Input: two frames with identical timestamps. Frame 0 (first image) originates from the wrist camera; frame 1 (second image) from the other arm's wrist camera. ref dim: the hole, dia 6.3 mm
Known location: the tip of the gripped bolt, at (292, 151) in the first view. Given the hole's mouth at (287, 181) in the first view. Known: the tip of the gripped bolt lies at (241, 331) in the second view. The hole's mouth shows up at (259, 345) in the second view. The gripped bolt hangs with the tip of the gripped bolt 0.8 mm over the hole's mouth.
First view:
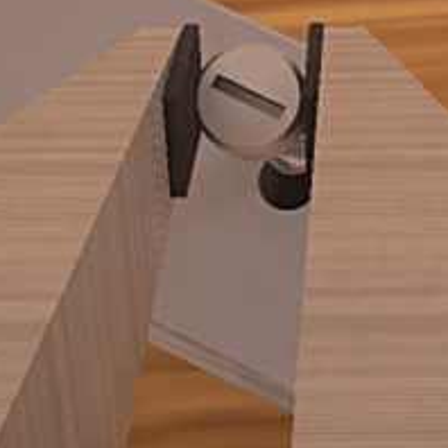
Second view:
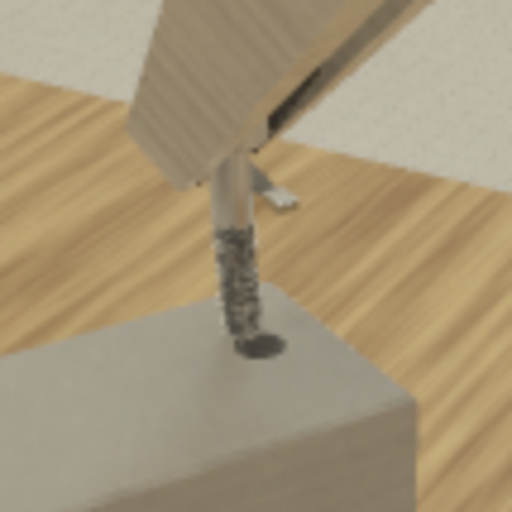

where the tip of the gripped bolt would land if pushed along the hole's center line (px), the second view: (241, 337)
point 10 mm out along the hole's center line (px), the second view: (256, 268)

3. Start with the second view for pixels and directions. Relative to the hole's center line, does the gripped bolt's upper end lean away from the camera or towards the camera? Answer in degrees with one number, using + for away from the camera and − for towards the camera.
-2
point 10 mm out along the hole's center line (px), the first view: (278, 167)
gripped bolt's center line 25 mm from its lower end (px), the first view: (256, 106)
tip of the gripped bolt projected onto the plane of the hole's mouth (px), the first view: (293, 152)

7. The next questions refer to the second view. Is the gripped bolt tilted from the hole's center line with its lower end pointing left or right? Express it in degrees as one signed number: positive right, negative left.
1
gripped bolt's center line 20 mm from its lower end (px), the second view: (229, 174)

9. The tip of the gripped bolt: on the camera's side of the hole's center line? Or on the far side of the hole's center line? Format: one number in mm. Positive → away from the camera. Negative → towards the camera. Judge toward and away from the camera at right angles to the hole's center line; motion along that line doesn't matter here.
2.2
